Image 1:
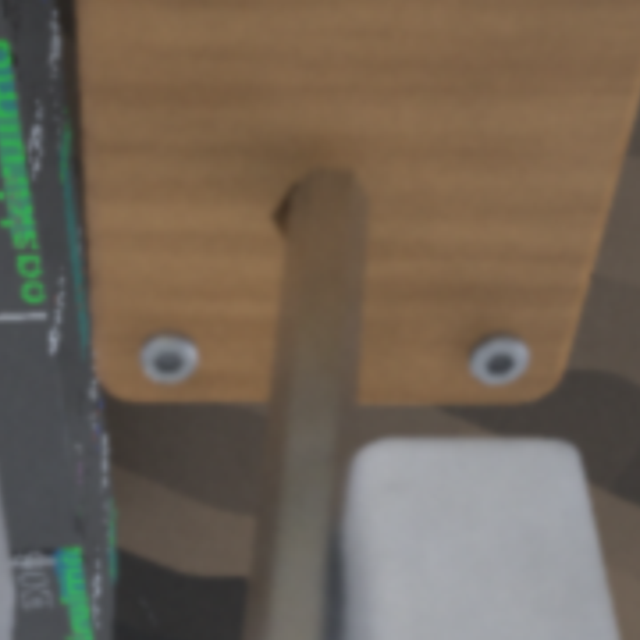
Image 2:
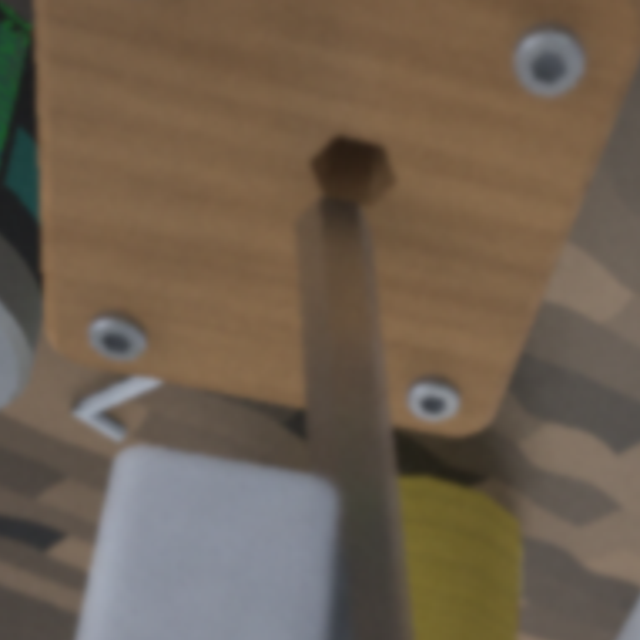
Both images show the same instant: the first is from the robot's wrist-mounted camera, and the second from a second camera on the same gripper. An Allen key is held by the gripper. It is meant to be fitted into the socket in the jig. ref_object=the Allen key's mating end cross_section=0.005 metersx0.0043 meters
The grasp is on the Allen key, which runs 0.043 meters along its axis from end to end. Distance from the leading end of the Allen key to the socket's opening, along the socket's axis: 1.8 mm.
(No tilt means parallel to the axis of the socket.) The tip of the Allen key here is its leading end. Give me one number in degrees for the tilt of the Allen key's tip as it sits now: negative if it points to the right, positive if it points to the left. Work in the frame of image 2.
+7°
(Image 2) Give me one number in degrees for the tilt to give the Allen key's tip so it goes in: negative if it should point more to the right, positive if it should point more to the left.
-7°
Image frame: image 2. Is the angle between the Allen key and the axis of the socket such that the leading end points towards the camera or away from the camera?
away
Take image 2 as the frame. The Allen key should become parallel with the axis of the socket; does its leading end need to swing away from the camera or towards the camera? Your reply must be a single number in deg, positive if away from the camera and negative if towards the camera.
-5
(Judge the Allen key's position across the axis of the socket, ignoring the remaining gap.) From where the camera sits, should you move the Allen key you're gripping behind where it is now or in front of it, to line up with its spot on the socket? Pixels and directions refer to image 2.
In front
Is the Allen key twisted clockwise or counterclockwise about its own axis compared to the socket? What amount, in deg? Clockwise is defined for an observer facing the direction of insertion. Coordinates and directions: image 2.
0°
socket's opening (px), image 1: (314, 216)
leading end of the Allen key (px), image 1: (330, 193)
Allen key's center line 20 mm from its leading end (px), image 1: (311, 424)
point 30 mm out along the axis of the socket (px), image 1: (349, 547)
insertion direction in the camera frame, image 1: [0.00, -0.77, 0.64]
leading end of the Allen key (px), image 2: (333, 224)
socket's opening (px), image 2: (353, 171)
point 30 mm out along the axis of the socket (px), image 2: (314, 559)
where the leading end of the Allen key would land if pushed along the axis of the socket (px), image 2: (335, 205)
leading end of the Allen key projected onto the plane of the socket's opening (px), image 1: (328, 177)
